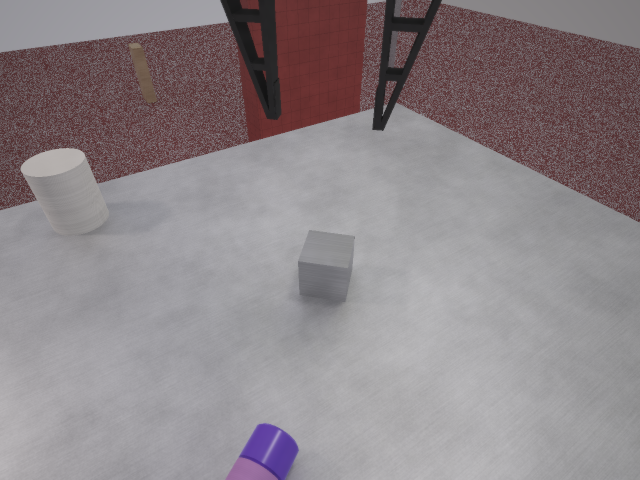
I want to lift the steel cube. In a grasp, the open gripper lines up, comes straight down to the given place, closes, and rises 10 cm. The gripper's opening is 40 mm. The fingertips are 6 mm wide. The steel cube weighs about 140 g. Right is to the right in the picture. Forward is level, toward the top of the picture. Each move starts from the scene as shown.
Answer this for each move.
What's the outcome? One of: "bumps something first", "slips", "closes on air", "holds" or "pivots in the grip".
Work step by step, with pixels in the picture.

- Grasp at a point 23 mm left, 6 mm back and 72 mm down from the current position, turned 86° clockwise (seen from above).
Open fingertips: (270, 285) and (288, 233)
Their height above the table: 25 mm
Way in: clear.
Between the pads: nothing. They close 7 mm to the side of it.
Answer: closes on air

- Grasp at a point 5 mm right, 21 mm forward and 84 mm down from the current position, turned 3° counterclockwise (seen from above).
Open fingertips: (298, 237) and (364, 245)
Their height above the table: 13 mm
Way in: clear.
Between the pads: nothing. They close 4 mm to the side of it.
Answer: closes on air
